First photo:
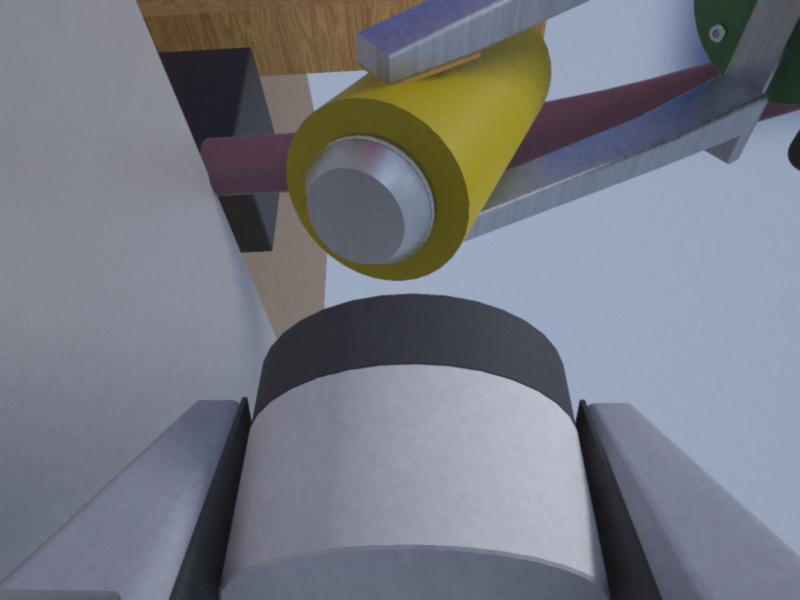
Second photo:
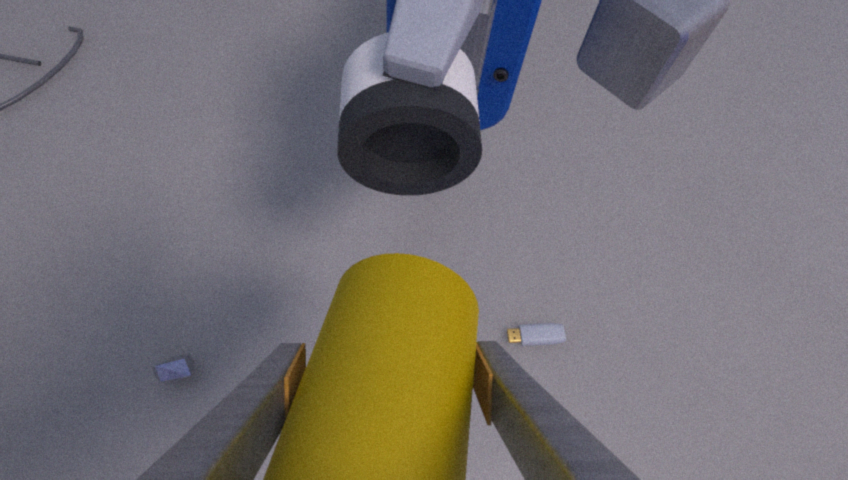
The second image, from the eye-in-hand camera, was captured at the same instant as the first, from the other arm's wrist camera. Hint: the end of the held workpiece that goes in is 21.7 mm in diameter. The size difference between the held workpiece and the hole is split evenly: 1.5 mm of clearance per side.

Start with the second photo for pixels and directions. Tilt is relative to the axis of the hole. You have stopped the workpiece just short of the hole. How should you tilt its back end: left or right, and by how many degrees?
Right, 10°

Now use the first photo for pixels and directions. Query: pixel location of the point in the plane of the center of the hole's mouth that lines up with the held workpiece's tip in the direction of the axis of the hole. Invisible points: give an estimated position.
[339, 389]

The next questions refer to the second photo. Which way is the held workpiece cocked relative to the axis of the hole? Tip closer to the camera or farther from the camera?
Farther

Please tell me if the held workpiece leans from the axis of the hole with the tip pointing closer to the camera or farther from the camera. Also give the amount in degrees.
Farther, 22 deg

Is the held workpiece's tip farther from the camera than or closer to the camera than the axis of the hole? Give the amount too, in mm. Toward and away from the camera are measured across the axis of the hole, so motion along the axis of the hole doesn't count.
Farther, 9 mm

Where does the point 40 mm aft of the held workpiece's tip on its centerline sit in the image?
[374, 447]

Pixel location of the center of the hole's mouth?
[410, 156]

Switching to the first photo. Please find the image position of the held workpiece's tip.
[354, 218]

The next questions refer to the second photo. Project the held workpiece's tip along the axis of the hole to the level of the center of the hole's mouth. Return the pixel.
[410, 176]

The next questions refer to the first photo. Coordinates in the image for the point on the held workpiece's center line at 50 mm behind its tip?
[453, 109]

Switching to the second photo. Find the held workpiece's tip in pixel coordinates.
[411, 284]

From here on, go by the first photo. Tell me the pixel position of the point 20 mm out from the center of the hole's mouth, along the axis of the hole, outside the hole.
[411, 270]

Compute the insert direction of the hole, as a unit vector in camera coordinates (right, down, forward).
[-0.02, 0.76, -0.65]

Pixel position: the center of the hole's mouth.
[411, 391]

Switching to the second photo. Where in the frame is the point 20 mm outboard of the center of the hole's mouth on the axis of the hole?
[411, 226]

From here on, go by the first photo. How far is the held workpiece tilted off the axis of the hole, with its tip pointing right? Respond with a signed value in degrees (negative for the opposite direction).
-22
